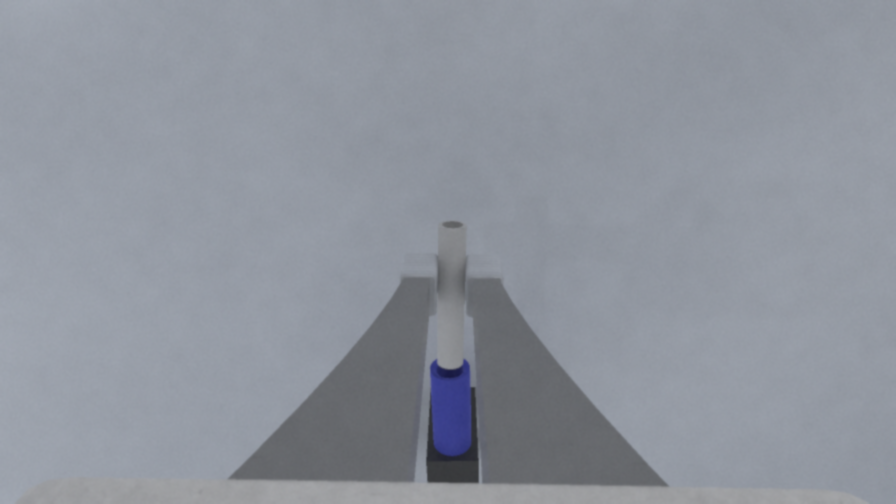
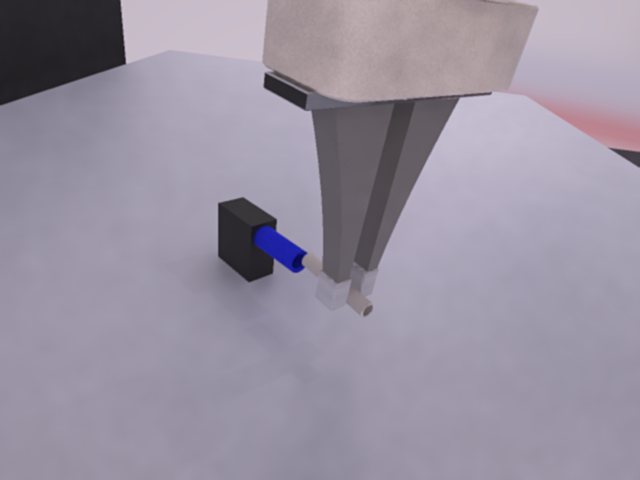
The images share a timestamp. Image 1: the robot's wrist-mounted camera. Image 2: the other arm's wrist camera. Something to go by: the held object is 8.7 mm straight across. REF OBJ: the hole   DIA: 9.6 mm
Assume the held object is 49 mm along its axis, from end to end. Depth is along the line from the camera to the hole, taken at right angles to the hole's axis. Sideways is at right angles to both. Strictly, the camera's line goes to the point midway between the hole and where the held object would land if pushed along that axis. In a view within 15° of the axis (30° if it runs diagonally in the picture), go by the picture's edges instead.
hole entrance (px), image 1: (449, 367)
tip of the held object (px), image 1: (450, 361)
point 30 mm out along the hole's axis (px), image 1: (447, 293)
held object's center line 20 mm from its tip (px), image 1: (451, 308)
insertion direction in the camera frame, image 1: [0.03, 0.89, 0.45]
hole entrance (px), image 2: (299, 262)
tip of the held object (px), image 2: (308, 259)
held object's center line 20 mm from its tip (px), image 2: (331, 278)
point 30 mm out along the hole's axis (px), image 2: (335, 287)
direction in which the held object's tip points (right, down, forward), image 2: [-0.63, -0.50, 0.60]
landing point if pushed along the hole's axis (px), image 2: (300, 253)
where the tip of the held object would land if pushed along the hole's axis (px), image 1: (450, 378)
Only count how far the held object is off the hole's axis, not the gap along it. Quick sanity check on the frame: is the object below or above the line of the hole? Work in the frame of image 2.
Above
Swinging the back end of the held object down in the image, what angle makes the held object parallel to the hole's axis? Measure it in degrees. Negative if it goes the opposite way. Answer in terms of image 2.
-4.7
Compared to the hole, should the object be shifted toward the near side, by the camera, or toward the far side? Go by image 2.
Toward the far side, 4 mm.
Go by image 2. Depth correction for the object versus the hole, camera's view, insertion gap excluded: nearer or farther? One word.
farther
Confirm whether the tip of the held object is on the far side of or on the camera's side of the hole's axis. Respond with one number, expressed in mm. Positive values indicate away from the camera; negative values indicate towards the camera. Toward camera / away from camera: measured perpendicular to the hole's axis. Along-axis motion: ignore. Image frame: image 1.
-6
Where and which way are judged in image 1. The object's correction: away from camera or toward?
Away from the camera.
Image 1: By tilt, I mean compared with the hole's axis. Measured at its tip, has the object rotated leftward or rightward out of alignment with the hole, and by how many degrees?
Leftward, 2.5°
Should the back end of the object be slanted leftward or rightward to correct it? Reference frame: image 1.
It should be slanted leftward.
